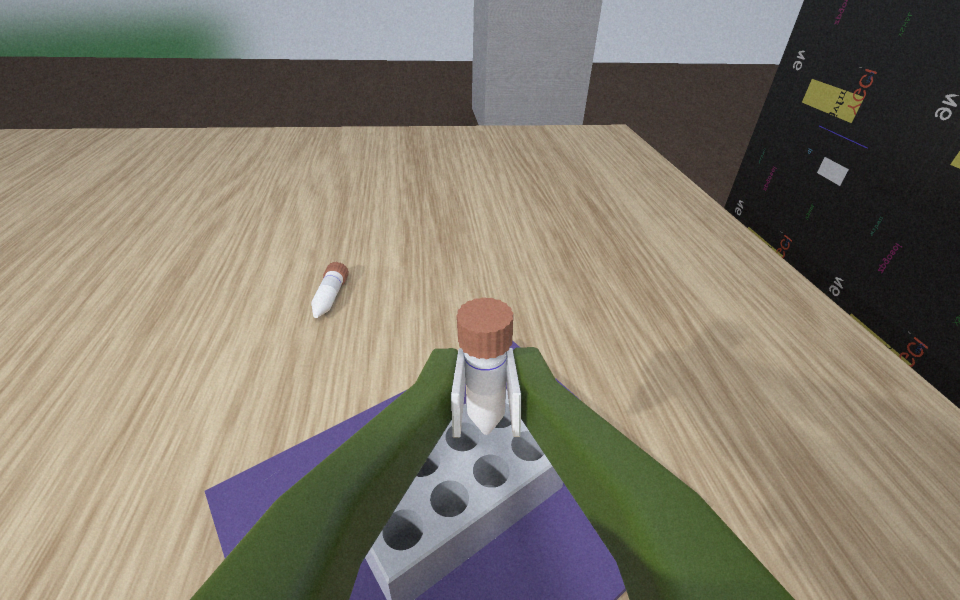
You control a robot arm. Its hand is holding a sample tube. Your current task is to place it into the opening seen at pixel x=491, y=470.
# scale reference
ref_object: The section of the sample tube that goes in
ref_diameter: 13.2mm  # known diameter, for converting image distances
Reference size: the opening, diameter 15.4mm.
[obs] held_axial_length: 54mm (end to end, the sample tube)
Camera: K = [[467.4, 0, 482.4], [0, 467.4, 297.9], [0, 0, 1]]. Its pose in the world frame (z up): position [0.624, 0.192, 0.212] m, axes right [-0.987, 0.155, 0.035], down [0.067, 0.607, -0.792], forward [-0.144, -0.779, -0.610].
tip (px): (486, 430)
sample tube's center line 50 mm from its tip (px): (485, 324)
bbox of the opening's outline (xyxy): [472, 454, 509, 487]
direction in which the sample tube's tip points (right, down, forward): [0.01, 0.80, 0.60]
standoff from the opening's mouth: 36.2 mm
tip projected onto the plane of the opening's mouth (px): (483, 486)
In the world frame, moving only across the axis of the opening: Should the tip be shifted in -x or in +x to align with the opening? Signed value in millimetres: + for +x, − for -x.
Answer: -4.5
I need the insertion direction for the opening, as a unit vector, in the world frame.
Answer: [0.00, 0.00, -1.00]
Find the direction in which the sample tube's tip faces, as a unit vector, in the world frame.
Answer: [-0.05, 0.02, -1.00]
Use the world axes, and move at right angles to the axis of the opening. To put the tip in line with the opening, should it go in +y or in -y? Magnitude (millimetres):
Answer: -y, 6.4 mm
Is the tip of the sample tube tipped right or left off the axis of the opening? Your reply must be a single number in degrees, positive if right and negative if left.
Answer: 3
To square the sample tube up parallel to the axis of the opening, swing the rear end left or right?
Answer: right
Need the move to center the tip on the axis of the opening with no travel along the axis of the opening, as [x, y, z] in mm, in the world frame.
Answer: [-4.5, -6.4, 0.0]
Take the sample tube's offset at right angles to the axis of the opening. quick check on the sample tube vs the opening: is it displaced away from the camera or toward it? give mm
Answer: toward the camera, 7.2 mm
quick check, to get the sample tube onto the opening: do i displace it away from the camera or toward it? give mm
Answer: away from the camera, 7.2 mm
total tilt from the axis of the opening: 3°
